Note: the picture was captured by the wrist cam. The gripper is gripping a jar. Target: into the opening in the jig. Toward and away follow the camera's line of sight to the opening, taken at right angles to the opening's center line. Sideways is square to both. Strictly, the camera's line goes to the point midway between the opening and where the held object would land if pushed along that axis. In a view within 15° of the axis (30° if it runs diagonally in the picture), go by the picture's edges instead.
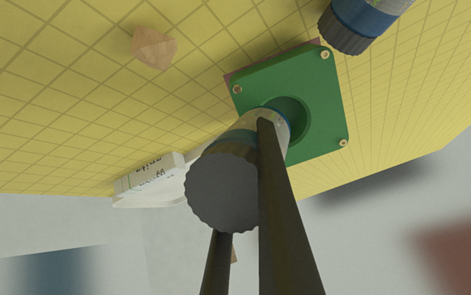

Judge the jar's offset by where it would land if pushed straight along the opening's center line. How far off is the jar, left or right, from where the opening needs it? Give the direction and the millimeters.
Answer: 12.5 mm left

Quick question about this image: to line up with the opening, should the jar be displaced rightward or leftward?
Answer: It should be displaced rightward.

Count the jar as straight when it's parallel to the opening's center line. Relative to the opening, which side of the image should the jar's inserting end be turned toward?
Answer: Left

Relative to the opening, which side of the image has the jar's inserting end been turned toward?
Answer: Right

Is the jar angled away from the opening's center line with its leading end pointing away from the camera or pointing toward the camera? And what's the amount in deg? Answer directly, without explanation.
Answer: 14 degrees away

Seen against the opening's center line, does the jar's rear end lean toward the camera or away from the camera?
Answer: toward

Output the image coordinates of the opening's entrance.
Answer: [281, 123]

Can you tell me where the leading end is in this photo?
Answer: [264, 130]

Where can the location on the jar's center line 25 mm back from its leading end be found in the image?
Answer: [257, 142]

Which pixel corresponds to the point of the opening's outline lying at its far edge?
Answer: [291, 143]

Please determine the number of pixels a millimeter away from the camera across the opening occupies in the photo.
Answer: 1.3

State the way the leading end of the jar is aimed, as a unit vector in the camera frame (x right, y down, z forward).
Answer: [0.27, -0.33, 0.91]

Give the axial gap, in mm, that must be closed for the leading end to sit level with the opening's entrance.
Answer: 6.0 mm

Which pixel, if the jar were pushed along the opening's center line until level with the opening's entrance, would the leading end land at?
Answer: [263, 127]

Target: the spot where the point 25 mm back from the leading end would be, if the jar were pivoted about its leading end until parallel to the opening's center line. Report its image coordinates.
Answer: [271, 147]
